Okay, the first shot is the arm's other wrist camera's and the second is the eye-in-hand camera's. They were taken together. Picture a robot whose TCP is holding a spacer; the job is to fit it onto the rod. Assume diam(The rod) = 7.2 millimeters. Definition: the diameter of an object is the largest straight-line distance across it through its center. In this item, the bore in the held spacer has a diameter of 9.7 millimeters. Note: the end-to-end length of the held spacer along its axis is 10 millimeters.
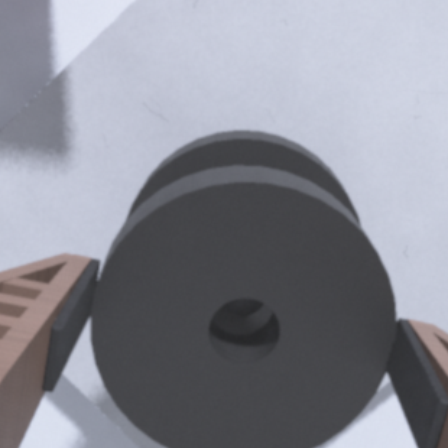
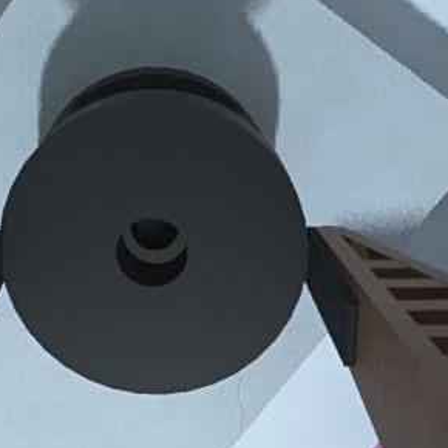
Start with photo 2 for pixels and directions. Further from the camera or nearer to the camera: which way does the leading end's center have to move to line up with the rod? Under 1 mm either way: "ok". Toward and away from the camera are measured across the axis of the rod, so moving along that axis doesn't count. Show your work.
Photo 2: leading end at (155,231), rod at (154,227)
Photo 1: leading end at (240,304), rod at (242,293)
Let g be the gap along the axis, d the offset away from photo 2's camera, and s the offset to the right in photo 2
s ≈ 0.1 mm
In photo 2 it looks 0.5 mm out along the axis: 0.3 g + 0.95 d = 0.5
In photo 1 it looks 1.6 mm out along the axis: 0.33 g - 0.93 d - 0.18 s = 1.6
Solving: g = 3.4 mm, d = -0.5 mm
So: ok
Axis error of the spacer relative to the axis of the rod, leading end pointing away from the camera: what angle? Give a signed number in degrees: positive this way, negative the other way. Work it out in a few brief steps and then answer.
Leading end at (155,231)
10 mm back along its center line: (151,252)
If it were straight, that would be at (156,254)
The difference has a component of 1.6 px nearer to the camera
At about 7.04 px/mm, that's 1.6 / 7.04 = 0.2 mm
Its back end leans asin(0.2 / 10) = 1° that way, so its leading end points further from the camera
So: 1
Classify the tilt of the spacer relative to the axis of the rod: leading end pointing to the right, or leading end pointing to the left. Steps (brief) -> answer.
Leading end at (155,231)
10 mm back along its center line: (151,252)
If it were straight, that would be at (156,254)
The difference has a component of 4.1 px to the left
At about 7.44 px/mm, that's 4.1 / 7.44 = 0.6 mm
Its back end leans asin(0.6 / 10) = 3° that way, so its leading end points to the right
So: right
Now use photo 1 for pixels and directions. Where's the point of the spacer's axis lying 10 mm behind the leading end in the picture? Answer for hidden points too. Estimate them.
(244,331)
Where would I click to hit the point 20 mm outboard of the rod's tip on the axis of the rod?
(242,344)
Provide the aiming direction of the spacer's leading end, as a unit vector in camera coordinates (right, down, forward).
[-0.04, -0.30, 0.95]
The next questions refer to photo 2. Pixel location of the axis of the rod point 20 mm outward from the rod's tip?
(155,275)
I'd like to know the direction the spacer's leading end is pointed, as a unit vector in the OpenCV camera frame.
[0.07, -0.23, 0.97]
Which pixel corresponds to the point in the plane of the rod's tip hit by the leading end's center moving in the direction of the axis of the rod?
(155,224)
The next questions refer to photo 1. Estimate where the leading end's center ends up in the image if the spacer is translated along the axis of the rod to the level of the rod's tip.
(241,296)
